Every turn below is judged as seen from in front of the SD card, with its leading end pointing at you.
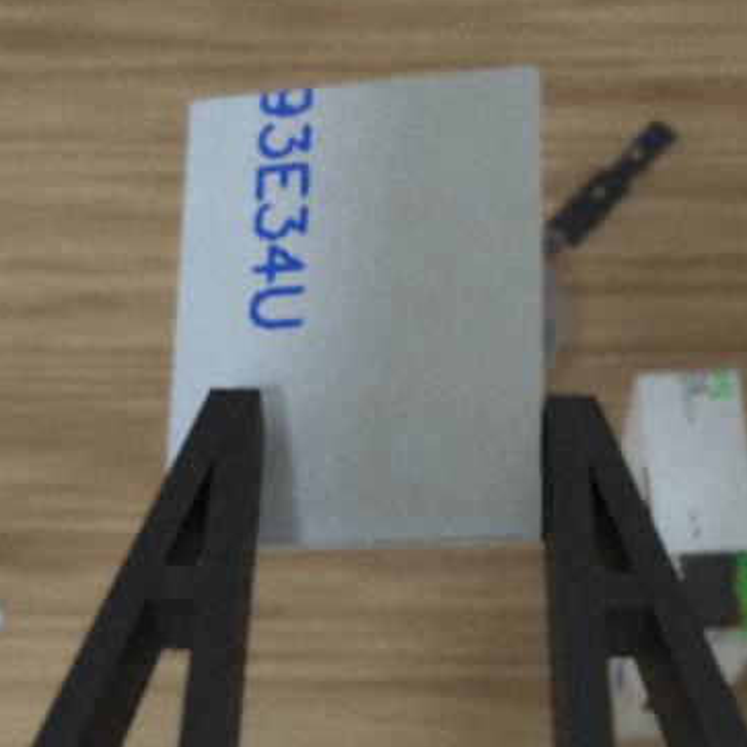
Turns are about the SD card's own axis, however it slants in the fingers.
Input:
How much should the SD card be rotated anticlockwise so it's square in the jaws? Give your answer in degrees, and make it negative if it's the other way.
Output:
12
